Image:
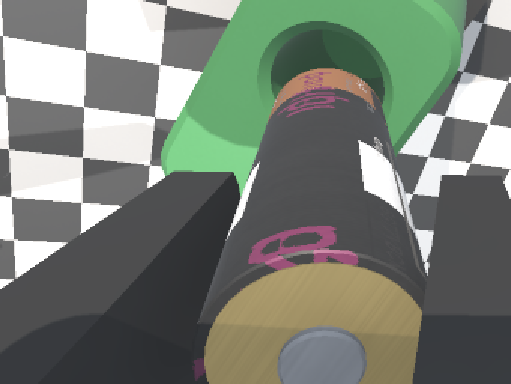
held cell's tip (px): (329, 122)
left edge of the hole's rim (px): (268, 89)
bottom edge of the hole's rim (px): (331, 143)
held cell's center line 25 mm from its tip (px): (327, 170)
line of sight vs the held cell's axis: 17 degrees
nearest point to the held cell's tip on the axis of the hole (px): (315, 103)
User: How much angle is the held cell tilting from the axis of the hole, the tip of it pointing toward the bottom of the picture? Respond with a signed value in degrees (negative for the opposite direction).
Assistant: 3
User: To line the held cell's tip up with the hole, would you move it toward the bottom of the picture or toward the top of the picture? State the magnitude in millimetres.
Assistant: 3.7 mm up
